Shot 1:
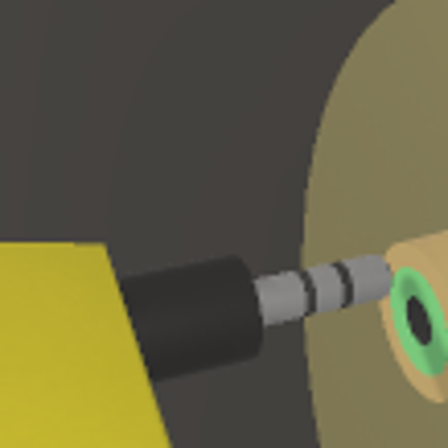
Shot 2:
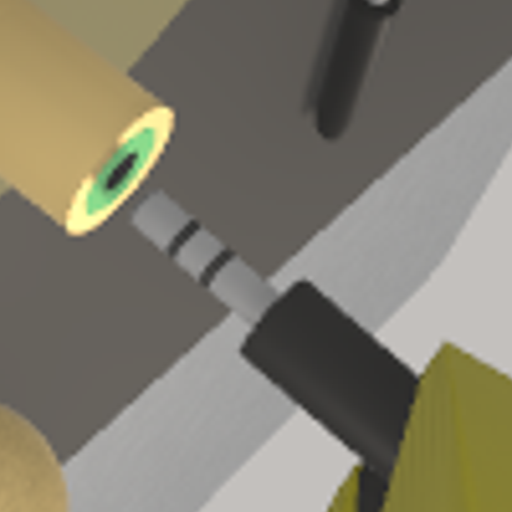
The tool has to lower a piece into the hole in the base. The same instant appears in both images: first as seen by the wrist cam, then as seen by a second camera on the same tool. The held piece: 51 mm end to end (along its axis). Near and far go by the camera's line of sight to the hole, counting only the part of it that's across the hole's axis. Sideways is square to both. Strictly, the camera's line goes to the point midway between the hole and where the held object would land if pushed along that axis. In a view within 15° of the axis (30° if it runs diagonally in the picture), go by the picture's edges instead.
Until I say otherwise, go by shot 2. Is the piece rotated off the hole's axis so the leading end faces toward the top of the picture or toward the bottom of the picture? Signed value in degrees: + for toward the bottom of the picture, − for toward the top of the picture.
-2

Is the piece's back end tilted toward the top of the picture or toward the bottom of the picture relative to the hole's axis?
Down

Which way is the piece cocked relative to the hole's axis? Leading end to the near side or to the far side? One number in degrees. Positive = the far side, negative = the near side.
-1

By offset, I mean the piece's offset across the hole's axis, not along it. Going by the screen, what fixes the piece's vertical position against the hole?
Bring it higher

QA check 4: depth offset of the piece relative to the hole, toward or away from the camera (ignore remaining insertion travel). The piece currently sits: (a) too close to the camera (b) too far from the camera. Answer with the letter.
b
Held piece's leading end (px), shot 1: (384, 274)
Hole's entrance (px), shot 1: (419, 321)
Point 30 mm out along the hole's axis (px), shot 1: (86, 416)
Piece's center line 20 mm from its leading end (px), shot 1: (171, 321)
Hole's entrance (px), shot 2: (121, 171)
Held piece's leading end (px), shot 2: (141, 202)
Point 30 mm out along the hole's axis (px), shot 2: (421, 408)
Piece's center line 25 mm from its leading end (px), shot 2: (377, 406)
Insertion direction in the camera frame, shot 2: [-0.78, -0.62, 0.08]
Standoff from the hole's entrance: 0.18 cm
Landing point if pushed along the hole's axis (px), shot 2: (124, 189)
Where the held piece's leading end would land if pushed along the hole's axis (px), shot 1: (402, 270)
